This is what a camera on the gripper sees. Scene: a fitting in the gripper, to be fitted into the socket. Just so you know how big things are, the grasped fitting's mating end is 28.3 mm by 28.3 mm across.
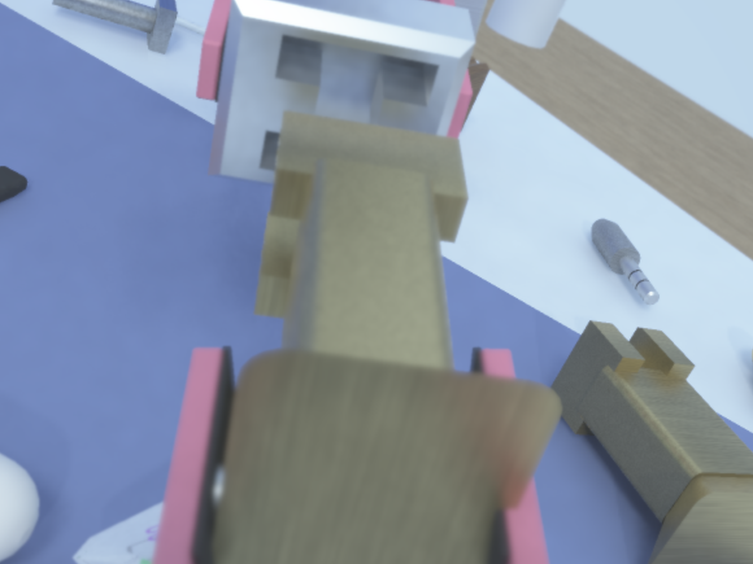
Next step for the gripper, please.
Move the fitting 1.9 mm to the left. Then guide it straight in.

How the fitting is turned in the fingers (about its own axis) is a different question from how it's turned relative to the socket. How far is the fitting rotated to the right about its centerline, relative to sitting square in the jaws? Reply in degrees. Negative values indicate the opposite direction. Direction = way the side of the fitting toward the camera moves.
+10

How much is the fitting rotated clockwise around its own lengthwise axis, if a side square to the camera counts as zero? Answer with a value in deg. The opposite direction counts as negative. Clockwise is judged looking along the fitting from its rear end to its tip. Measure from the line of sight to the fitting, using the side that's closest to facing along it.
+10
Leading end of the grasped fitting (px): (356, 192)
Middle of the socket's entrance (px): (345, 118)
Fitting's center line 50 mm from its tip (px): (356, 412)
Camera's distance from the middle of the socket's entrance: 18.2 cm
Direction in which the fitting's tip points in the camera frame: [-0.01, -0.62, 0.78]
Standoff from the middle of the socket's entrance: 24.0 mm
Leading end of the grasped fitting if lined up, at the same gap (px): (344, 190)
